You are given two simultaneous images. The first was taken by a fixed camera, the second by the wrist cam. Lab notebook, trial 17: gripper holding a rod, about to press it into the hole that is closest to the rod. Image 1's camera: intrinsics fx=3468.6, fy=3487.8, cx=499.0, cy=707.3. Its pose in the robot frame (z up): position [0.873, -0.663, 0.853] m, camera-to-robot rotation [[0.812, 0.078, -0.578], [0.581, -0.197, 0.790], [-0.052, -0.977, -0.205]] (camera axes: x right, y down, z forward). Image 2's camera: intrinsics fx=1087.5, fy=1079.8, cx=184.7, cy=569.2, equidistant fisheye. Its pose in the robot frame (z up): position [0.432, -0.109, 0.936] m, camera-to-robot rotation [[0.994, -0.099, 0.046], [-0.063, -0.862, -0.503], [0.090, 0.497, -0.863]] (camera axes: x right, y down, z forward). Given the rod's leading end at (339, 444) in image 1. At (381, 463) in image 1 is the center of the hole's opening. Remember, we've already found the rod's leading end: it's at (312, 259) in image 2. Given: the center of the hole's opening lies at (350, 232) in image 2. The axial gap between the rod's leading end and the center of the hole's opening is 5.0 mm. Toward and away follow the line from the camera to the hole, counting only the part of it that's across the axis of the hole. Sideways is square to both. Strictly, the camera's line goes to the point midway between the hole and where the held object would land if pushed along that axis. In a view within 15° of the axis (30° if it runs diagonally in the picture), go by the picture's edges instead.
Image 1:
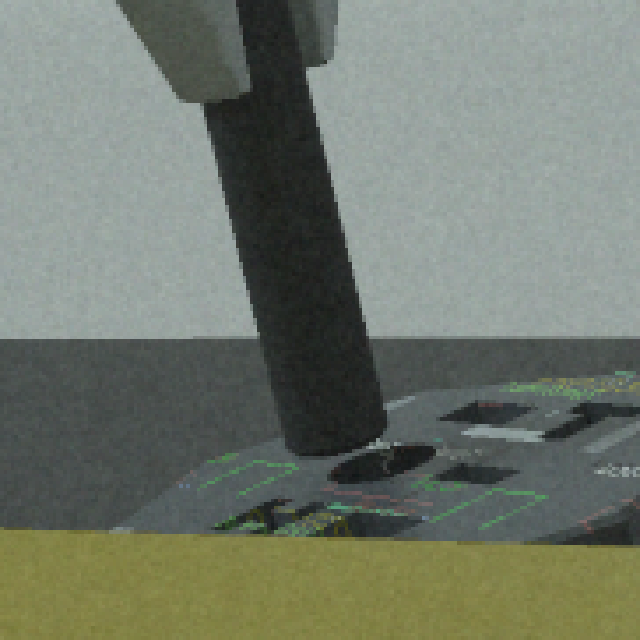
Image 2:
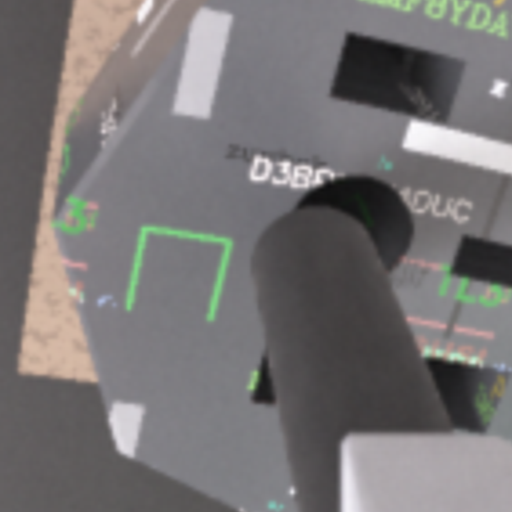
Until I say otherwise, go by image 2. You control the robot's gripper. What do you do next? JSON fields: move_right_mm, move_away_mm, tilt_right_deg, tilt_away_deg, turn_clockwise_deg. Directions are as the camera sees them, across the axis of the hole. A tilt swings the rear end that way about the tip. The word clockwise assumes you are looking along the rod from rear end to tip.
{"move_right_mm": 7.4, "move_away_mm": 0.2, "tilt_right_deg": 0, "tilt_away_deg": 2, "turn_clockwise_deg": 0}
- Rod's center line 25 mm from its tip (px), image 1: (308, 316)
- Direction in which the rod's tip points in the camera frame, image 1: [0.22, 0.93, 0.31]
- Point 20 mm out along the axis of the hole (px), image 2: (373, 289)
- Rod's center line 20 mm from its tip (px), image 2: (330, 317)
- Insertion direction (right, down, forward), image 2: [-0.05, -0.68, 0.73]
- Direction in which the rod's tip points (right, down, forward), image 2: [-0.03, -0.66, 0.75]
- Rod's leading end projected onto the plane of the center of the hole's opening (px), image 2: (307, 246)
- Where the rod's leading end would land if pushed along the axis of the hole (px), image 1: (345, 468)
